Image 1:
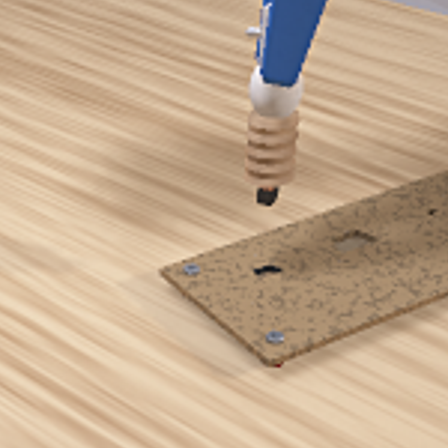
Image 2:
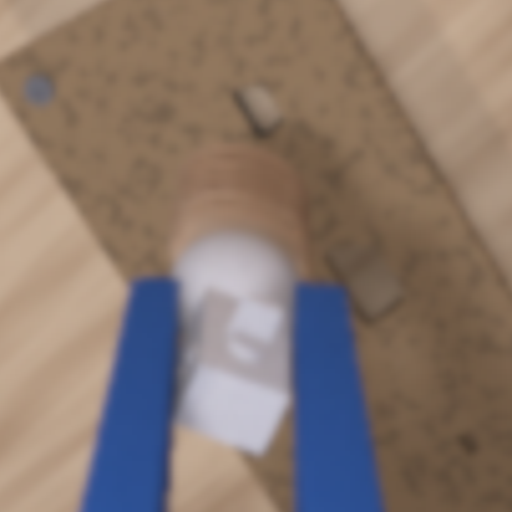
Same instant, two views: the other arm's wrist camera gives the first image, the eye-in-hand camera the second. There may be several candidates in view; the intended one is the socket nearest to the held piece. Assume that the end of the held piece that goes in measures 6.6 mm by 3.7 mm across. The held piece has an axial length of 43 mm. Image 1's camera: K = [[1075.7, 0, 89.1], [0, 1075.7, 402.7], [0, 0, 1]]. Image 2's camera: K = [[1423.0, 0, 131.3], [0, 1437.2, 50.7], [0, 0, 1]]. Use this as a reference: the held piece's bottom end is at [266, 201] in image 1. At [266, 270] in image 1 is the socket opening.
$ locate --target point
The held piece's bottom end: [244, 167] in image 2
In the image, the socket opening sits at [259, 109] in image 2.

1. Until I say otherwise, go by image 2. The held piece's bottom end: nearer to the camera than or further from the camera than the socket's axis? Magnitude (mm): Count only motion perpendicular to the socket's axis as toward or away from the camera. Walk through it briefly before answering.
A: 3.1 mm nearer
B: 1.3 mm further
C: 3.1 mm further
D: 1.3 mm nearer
Image 2: leading end at [244, 167], socket at [259, 109]
Image 1: leading end at [266, 201], socket at [266, 270]
Let g be the gap along the axis, d the offset away from image 2's camera, and s the offset to the right in image 2
s ≈ 0.8 mm
In image 2 it looks 6.5 mm out along the axis: 0.43 g + 0.9 d = 6.5
In image 1 it looks 15.8 mm out along the axis: 0.85 g - 0.11 d + 0.52 s = 15.8
Solving: g = 17.9 mm, d = -1.3 mm
So: D
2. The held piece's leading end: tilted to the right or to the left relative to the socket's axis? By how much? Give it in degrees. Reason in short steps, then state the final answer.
Leading end at [244, 167]
30 mm back along its center line: [235, 322]
If it were straight, that would be at [187, 312]
The difference has a component of 48.9 px to the right
At about 11.08 px/mm, that's 48.9 / 11.08 = 4.4 mm
Its tail end leans asin(4.4 / 30) = 8° that way, so its leading end points to the left
So: 8° left
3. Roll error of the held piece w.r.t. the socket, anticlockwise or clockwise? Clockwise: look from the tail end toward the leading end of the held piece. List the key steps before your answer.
Across its leading end, its midline runs from [216, 157] to [271, 177]
Matched to the socket, that would run from [228, 144] to [259, 189]
So it's rolled about 37° anticlockwise
So: Anticlockwise
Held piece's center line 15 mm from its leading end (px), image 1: [272, 136]
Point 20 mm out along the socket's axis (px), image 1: [272, 195]
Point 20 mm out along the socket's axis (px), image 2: [229, 183]
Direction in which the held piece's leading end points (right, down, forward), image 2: [0.10, -0.39, 0.91]
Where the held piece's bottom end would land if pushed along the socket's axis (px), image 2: [269, 102]
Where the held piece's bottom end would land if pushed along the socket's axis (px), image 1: [261, 268]
